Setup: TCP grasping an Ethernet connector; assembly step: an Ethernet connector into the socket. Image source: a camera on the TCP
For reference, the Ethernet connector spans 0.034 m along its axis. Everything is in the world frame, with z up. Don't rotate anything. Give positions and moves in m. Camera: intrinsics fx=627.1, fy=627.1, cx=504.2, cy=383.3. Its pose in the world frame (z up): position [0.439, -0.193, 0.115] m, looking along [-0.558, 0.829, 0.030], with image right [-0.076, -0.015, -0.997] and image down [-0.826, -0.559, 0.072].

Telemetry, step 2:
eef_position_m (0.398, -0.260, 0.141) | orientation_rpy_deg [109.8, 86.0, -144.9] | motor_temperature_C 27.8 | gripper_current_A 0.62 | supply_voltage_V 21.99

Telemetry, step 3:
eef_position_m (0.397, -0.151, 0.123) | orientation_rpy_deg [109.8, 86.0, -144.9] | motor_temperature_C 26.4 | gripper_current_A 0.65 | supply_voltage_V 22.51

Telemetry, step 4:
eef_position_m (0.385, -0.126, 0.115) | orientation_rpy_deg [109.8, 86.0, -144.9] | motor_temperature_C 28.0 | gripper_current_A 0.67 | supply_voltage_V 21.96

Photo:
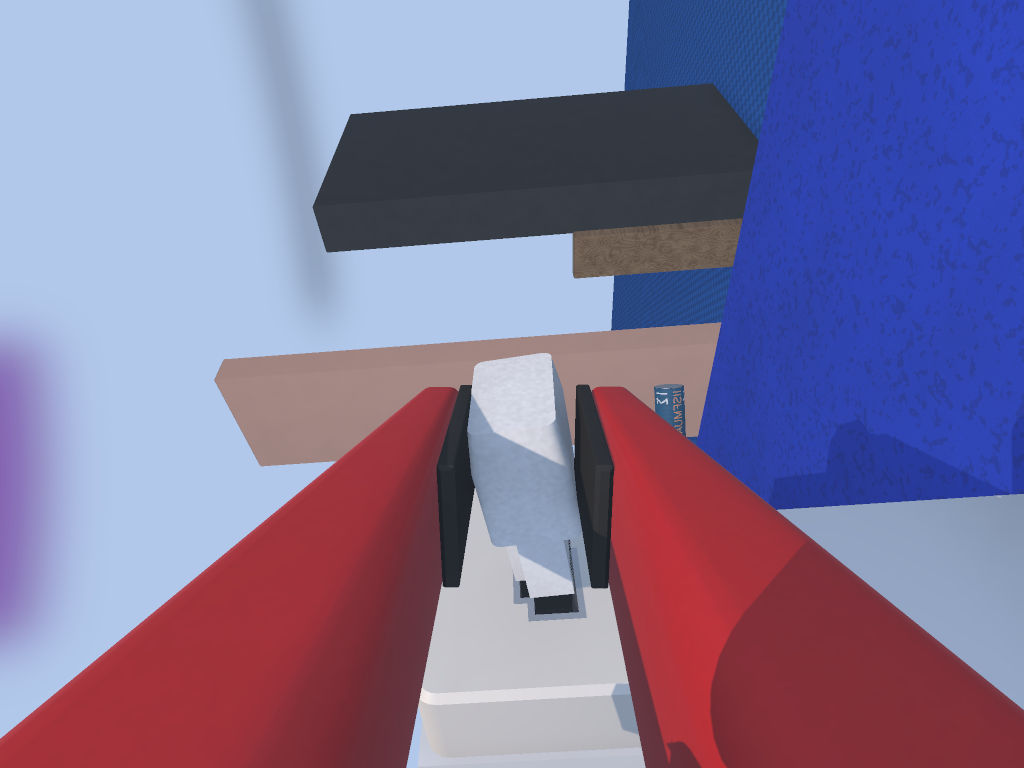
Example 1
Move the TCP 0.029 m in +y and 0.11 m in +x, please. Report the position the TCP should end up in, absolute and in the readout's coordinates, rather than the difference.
(0.495, -0.097, 0.115)

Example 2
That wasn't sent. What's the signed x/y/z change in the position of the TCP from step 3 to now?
(-0.012, 0.025, -0.008)
